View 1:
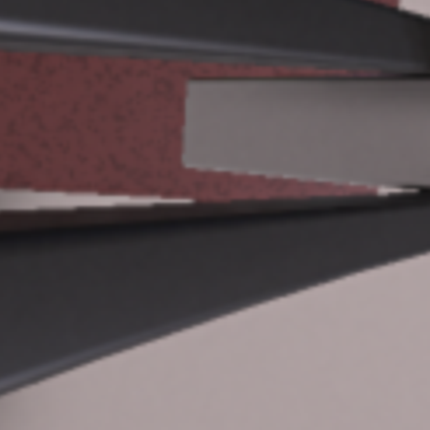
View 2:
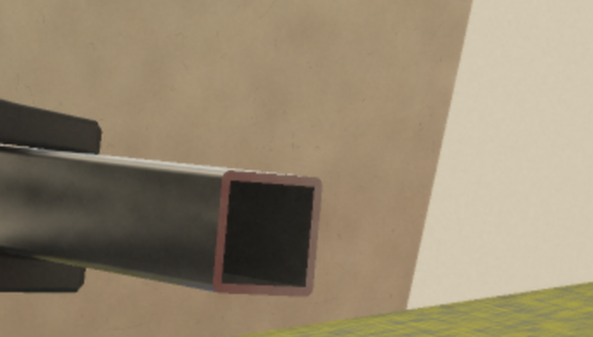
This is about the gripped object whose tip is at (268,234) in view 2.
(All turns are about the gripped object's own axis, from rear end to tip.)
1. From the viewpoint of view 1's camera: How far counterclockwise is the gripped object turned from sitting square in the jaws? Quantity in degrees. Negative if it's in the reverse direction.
-2
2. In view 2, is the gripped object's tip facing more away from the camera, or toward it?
toward
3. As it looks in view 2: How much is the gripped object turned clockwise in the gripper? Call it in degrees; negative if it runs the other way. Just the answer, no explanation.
-2
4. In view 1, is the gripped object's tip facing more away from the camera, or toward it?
away
